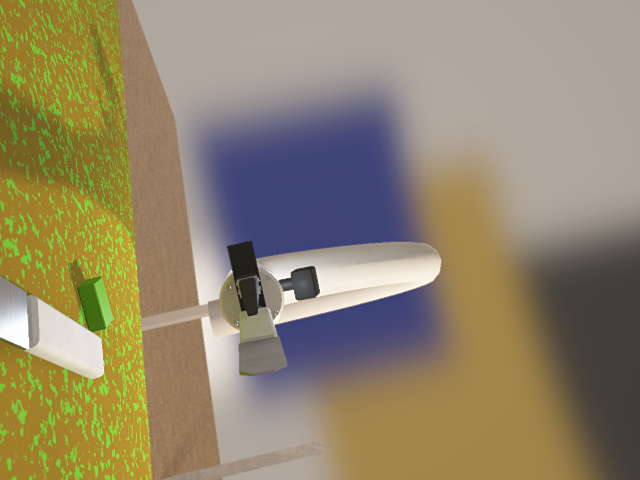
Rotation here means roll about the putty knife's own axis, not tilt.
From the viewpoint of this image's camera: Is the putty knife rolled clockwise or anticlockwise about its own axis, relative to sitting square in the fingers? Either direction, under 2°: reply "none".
Clockwise

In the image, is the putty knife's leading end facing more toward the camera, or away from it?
Toward
